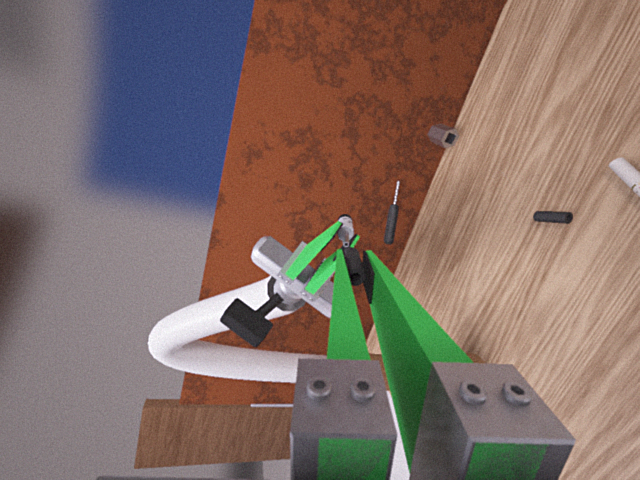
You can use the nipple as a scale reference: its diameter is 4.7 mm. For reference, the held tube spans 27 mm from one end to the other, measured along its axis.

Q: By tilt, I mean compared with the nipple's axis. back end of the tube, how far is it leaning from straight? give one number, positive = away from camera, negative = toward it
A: +4.8°
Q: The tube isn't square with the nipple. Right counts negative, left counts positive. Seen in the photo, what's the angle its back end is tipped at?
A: -3.3°
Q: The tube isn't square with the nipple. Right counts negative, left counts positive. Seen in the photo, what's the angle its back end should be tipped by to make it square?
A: 3.3°
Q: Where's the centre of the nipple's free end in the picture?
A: [346, 244]
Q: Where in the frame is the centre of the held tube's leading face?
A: [350, 254]
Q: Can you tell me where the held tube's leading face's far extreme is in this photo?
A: [351, 262]
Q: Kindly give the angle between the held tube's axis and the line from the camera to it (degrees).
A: 25.6
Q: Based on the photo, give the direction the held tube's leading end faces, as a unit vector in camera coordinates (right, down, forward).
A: [0.01, -0.37, 0.93]
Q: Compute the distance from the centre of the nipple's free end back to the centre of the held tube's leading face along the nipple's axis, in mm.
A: 19.4
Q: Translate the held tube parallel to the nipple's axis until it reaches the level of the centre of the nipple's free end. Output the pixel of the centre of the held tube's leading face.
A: [349, 244]
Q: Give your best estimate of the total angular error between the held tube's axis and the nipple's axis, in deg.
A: 5.8
